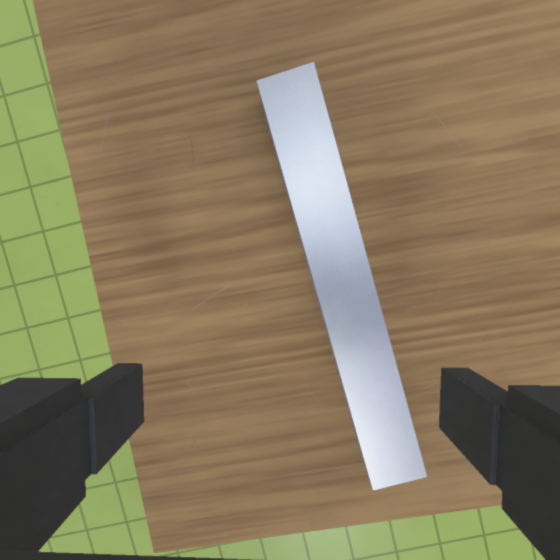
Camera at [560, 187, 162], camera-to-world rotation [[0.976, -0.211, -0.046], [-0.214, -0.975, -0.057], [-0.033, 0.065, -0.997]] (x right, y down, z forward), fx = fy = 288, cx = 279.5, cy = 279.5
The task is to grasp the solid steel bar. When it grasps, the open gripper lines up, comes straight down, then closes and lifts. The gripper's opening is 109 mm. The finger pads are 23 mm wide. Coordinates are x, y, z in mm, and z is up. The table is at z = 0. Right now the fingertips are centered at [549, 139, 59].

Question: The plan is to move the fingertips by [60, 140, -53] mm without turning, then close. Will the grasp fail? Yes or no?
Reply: Yes

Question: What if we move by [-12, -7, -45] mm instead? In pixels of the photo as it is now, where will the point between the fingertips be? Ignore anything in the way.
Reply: [270, 373]

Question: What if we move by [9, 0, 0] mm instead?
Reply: [313, 390]
